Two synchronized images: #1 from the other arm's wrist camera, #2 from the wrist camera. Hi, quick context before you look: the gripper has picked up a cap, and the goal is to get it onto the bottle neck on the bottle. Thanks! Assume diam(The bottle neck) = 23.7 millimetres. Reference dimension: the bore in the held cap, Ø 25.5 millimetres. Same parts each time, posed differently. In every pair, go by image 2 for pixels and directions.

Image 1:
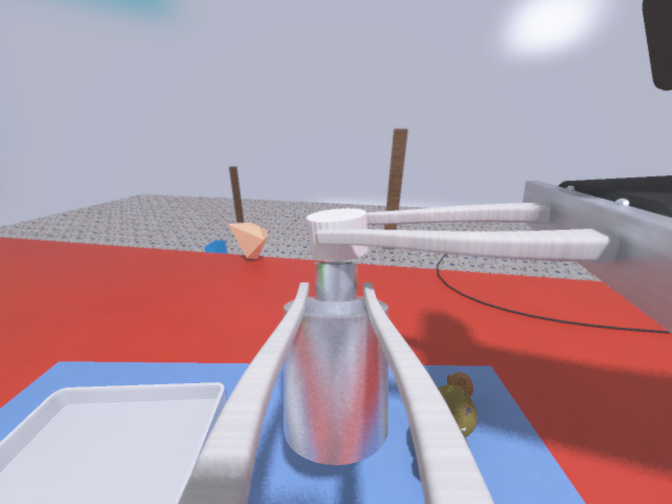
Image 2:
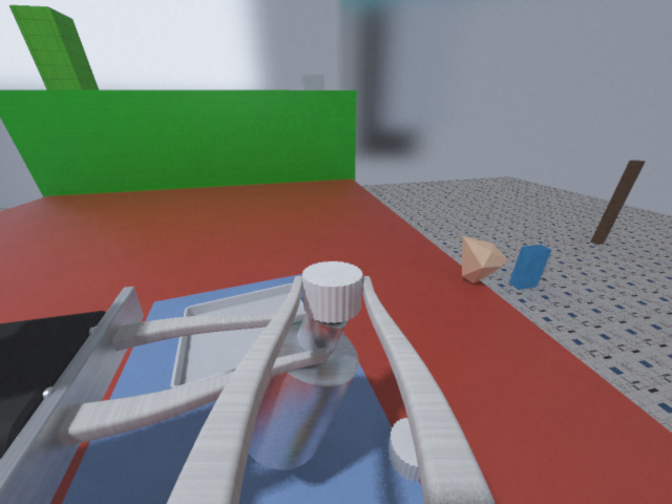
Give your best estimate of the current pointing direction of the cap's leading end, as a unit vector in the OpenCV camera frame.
[-0.01, 0.94, 0.35]

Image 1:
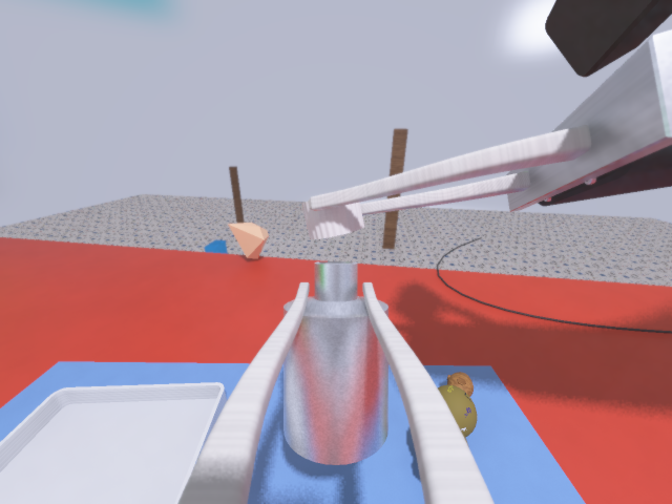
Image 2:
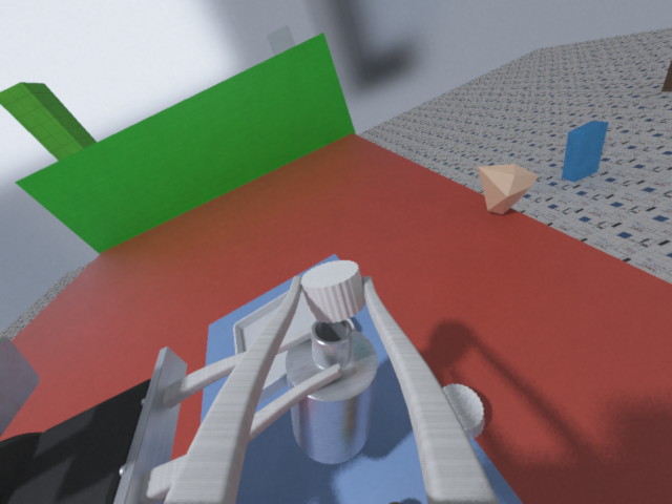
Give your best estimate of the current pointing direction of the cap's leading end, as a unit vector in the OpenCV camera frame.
[0.24, 0.92, 0.32]
